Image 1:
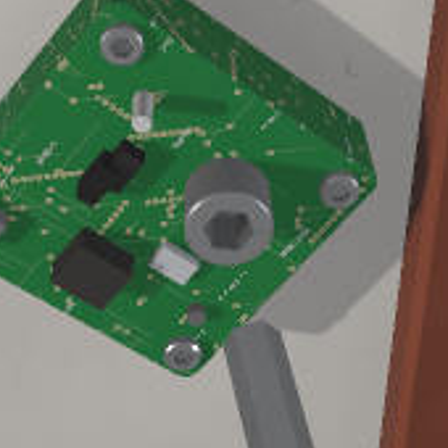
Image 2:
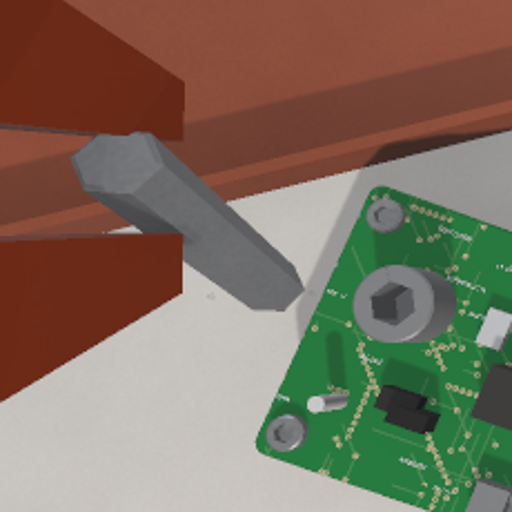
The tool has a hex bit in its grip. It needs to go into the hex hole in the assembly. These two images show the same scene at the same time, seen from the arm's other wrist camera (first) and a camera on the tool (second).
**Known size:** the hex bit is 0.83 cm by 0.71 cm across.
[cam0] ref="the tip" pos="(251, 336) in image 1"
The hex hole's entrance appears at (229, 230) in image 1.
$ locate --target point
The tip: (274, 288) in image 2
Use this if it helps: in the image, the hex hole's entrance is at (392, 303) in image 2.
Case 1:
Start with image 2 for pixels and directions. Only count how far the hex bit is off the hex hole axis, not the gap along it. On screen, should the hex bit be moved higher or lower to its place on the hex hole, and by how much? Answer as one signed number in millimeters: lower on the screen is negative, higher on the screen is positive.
-0.8 mm
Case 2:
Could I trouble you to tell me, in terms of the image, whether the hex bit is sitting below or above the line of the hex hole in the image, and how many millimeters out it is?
Above, 0.8 mm
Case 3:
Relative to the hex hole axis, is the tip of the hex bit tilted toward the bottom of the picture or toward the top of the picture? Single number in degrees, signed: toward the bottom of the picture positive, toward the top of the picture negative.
15
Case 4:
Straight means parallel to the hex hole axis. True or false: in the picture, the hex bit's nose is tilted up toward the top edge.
False
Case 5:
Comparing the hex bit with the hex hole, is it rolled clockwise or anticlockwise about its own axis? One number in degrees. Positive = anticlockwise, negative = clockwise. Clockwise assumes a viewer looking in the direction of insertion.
19
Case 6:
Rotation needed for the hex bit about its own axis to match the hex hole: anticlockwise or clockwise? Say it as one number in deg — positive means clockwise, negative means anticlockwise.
19
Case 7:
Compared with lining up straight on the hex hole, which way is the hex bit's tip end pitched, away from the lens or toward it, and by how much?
Away from the lens, 10°
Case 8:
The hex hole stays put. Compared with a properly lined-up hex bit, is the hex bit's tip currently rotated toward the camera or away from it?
The tip is rotated 10° away from the camera.
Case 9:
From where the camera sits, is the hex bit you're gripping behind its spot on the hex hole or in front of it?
Behind
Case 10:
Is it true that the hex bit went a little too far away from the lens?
Yes
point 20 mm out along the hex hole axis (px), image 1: (233, 307)
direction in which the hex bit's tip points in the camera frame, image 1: [-0.25, -0.70, 0.67]
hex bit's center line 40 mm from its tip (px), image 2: (146, 184)
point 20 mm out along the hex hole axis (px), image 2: (335, 298)
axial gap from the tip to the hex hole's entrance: 30.6 mm
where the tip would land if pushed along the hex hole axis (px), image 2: (373, 297)
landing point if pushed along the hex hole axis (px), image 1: (242, 214)
